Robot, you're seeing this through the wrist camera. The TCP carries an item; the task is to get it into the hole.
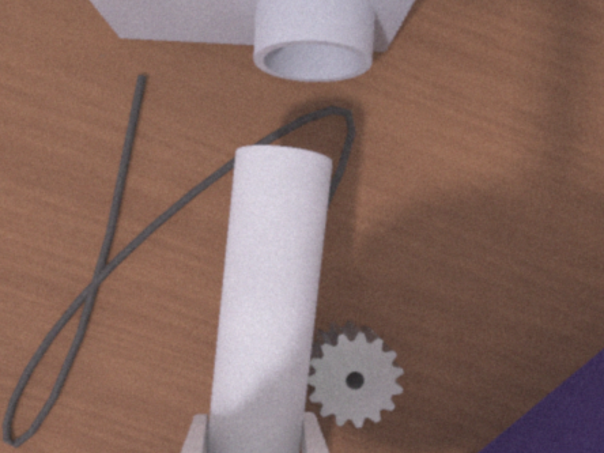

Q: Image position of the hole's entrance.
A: [312, 63]
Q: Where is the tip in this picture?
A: [284, 157]
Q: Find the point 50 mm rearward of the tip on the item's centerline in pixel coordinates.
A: [264, 344]
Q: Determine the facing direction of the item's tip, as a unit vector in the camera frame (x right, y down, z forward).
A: [0.11, -0.99, -0.07]
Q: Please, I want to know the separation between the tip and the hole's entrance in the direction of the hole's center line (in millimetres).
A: 25.9 mm
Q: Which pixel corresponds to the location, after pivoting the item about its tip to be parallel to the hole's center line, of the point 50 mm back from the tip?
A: [275, 344]
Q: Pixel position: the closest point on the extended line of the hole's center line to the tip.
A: [307, 161]
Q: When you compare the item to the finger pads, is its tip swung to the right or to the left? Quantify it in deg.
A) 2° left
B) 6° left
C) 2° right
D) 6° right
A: D
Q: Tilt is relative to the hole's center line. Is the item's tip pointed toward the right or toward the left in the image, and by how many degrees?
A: Toward the right, 4°
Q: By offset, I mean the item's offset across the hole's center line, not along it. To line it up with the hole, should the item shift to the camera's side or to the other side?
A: the other side
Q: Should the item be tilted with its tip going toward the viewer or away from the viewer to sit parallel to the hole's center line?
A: toward
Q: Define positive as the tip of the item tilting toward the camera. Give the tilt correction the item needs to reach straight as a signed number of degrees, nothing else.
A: 2
